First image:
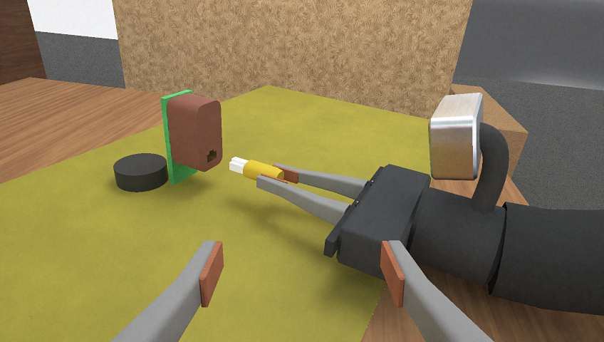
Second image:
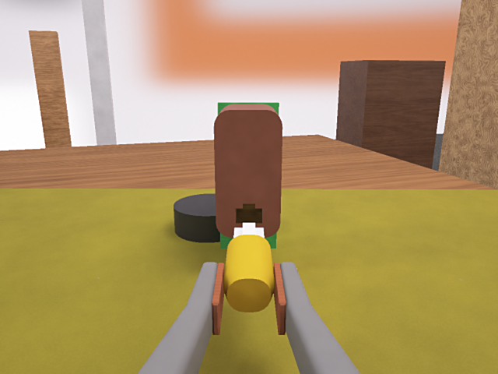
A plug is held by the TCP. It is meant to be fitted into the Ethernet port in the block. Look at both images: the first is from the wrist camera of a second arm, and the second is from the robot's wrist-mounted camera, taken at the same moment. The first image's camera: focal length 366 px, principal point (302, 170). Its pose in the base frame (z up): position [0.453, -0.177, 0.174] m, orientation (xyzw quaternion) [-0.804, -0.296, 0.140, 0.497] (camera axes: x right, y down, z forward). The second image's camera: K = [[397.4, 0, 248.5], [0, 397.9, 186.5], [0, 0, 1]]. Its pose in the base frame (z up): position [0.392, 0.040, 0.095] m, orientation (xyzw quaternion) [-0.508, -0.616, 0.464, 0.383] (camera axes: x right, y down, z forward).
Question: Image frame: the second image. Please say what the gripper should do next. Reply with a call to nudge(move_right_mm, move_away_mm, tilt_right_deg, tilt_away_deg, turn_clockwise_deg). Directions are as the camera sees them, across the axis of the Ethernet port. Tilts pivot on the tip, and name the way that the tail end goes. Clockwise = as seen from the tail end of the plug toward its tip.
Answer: nudge(0.0, -0.1, 0, 0, 0)
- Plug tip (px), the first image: (233, 163)
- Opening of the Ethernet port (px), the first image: (211, 156)
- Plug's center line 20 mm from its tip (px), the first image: (253, 169)
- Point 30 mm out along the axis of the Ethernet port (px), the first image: (240, 165)
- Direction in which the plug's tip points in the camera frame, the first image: [-0.89, -0.27, 0.37]
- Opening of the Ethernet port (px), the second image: (248, 215)
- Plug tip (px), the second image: (248, 235)
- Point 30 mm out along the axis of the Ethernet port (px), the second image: (248, 242)
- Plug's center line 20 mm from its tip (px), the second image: (248, 257)
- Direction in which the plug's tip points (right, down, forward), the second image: [0.00, -0.28, 0.96]
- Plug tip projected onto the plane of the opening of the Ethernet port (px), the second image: (248, 215)
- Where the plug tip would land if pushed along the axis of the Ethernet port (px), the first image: (211, 156)
